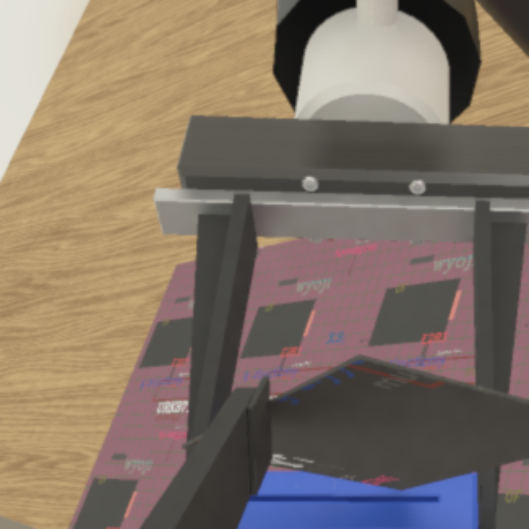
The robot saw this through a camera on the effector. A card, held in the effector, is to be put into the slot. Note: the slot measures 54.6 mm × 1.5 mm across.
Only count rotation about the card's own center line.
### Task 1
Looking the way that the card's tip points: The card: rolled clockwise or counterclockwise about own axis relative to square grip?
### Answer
Clockwise
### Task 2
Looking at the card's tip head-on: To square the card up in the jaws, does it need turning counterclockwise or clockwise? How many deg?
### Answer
5 degrees clockwise
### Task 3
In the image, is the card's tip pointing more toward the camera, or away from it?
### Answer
Away
